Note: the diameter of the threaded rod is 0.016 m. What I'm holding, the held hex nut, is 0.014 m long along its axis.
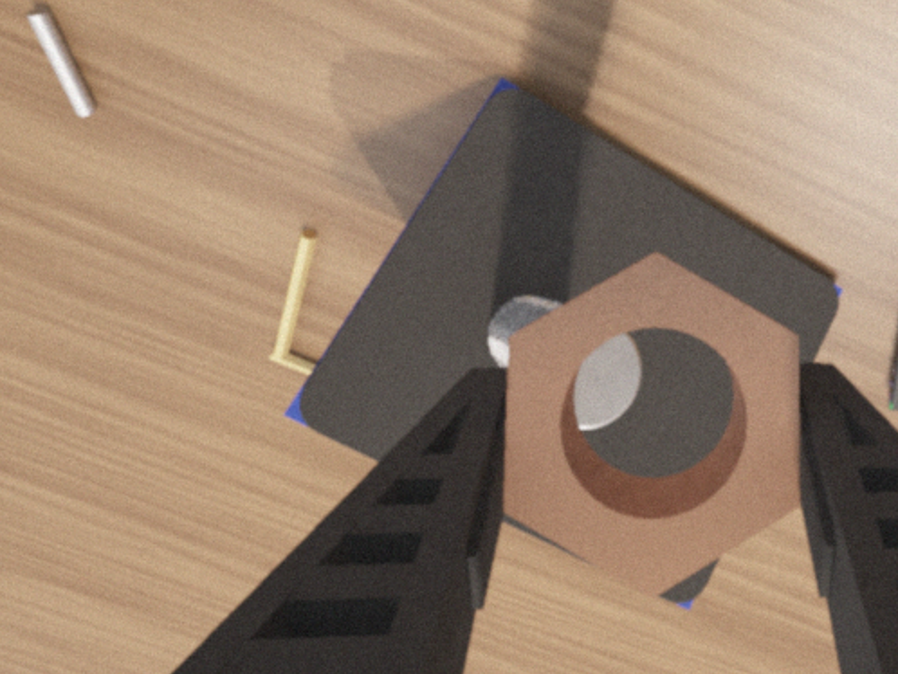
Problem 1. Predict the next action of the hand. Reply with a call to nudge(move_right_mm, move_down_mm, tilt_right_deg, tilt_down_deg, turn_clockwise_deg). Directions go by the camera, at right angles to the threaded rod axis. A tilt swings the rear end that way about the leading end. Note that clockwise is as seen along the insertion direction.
nudge(0.0, 1.8, 16, 0, 0)

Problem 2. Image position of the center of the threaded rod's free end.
[588, 372]

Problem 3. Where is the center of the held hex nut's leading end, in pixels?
[654, 395]

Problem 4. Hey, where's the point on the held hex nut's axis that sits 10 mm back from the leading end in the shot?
[654, 414]

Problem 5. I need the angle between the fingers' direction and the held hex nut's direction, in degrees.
28.6°

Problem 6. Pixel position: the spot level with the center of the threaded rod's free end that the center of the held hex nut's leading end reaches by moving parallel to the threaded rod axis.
[589, 359]
